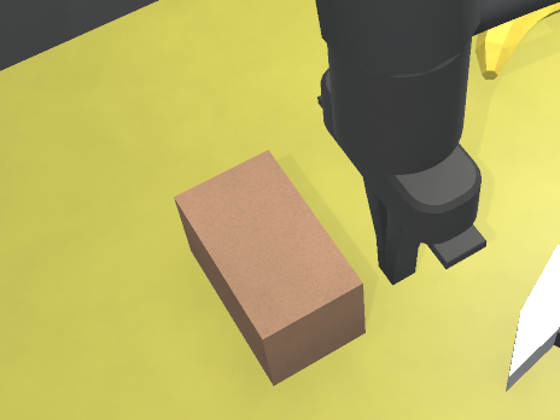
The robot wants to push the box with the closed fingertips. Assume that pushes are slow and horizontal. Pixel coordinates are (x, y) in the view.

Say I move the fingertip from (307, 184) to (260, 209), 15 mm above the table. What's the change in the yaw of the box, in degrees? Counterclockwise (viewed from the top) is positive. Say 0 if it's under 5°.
16
